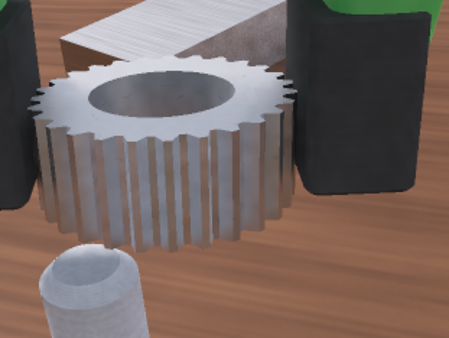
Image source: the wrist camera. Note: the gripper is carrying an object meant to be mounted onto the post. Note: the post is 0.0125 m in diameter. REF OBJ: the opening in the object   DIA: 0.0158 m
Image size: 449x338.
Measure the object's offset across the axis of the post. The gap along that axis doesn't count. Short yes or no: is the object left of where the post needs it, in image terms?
No

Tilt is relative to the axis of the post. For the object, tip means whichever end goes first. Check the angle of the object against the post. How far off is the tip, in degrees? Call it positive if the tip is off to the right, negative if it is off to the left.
-5°

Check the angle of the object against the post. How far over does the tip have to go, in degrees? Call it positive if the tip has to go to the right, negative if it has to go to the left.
+5°

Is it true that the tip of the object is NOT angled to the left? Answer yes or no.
no

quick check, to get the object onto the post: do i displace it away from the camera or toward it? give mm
away from the camera, 1.7 mm

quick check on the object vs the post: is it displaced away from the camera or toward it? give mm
toward the camera, 1.7 mm

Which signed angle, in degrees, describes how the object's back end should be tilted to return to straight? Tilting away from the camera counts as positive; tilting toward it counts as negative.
-7°

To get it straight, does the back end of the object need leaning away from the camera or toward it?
Toward the camera

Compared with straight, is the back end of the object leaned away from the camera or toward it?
Away from the camera
